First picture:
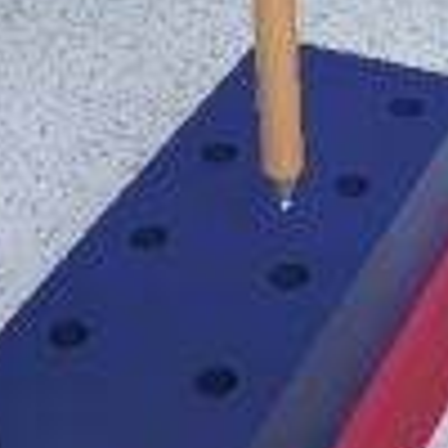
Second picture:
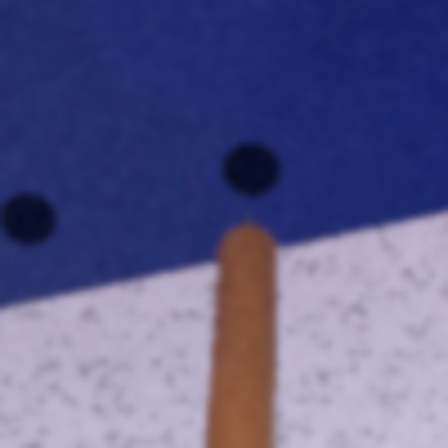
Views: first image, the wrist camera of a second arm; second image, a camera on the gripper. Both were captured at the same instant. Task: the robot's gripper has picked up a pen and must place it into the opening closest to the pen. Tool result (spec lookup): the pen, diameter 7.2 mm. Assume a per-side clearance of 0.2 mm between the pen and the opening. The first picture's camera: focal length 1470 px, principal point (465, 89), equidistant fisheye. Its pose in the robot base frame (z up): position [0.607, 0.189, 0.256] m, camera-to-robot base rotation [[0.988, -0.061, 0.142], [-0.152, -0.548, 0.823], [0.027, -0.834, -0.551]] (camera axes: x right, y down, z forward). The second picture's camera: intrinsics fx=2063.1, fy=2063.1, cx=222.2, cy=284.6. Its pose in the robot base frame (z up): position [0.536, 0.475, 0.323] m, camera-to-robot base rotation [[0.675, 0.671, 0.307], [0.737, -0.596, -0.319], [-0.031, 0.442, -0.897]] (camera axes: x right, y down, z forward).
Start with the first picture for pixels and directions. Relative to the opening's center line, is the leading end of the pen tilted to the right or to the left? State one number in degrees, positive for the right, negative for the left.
0
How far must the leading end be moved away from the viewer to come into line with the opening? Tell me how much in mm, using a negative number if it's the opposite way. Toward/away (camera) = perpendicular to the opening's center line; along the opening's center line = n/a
-0.1
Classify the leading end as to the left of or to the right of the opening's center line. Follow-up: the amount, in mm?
0.0 mm
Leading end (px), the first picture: (284, 208)
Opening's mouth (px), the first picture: (288, 276)
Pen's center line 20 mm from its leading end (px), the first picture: (279, 118)
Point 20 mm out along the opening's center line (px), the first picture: (283, 192)
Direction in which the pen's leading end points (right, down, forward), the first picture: [-0.03, 0.83, 0.55]
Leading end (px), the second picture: (249, 220)
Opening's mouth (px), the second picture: (251, 169)
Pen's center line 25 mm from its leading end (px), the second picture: (245, 312)
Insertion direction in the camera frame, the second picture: [0.03, -0.44, 0.90]
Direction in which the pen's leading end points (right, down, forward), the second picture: [0.03, -0.44, 0.90]
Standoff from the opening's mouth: 16.2 mm
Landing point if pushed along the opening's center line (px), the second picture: (252, 169)
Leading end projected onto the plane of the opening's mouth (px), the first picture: (289, 276)
